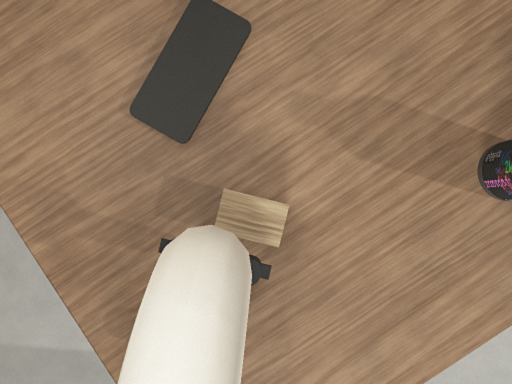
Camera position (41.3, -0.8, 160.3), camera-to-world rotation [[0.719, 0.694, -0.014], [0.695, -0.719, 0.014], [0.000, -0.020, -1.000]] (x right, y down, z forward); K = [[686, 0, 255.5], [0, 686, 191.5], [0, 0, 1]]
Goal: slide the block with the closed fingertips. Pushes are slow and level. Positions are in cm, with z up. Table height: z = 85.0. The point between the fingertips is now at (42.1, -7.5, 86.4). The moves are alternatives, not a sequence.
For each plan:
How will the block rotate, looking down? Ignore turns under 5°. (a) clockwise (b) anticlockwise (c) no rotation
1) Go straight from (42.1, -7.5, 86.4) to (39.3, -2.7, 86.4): a
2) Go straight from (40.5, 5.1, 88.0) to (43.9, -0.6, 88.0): a
